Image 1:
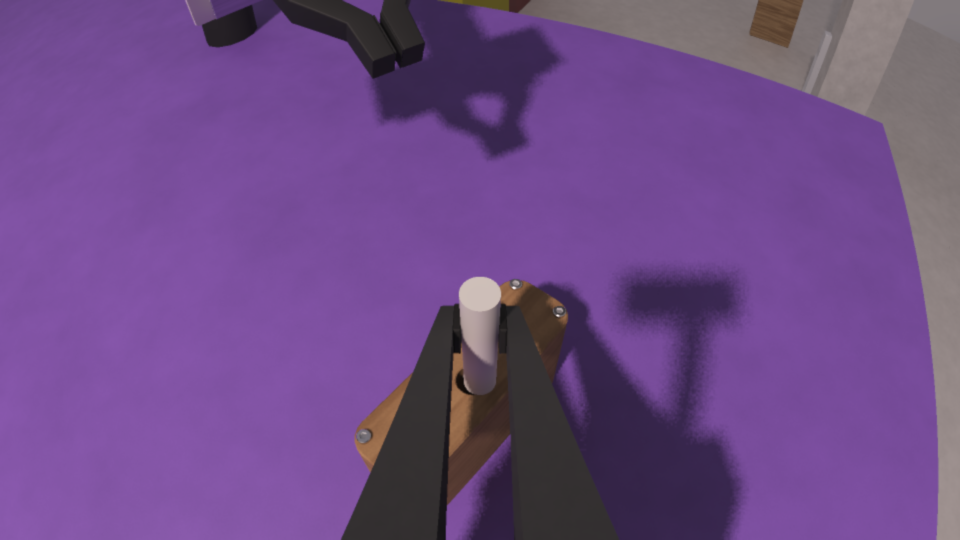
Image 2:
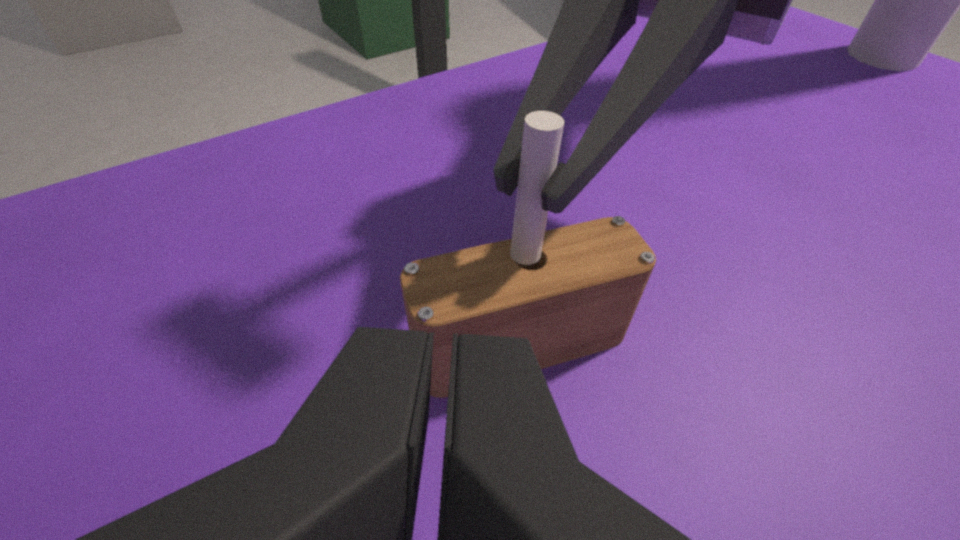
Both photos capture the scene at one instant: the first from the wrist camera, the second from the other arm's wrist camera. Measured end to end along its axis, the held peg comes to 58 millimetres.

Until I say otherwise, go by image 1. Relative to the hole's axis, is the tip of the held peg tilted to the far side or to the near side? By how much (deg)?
Far side, 2°
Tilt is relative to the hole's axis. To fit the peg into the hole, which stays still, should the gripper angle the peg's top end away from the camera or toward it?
Angle the top end 2 degrees away from the camera.
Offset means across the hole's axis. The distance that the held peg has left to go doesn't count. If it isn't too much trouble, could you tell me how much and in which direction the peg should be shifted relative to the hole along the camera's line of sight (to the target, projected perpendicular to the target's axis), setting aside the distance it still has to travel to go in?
0.7 mm away from the camera
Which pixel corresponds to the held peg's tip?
(480, 380)
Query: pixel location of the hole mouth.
(472, 379)
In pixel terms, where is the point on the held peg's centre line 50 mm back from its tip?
(480, 308)
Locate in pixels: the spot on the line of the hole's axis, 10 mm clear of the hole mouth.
(472, 366)
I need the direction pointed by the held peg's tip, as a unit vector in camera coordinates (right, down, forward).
[0.00, 0.60, 0.80]
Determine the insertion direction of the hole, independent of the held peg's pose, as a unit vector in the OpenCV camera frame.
[0.00, 0.63, 0.77]
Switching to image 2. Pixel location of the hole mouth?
(530, 258)
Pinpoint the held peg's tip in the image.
(525, 253)
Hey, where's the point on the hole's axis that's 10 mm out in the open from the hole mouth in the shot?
(533, 240)
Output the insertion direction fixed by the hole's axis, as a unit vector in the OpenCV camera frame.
[-0.01, 0.67, 0.74]
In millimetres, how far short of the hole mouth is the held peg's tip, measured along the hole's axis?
0.4 mm
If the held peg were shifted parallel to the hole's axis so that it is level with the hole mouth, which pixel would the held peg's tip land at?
(525, 254)
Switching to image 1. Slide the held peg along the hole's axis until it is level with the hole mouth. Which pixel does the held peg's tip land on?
(479, 380)
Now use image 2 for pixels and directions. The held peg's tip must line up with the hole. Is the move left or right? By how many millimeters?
Right, 2.4 mm
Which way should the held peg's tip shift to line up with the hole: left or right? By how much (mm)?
Right, 2.4 mm
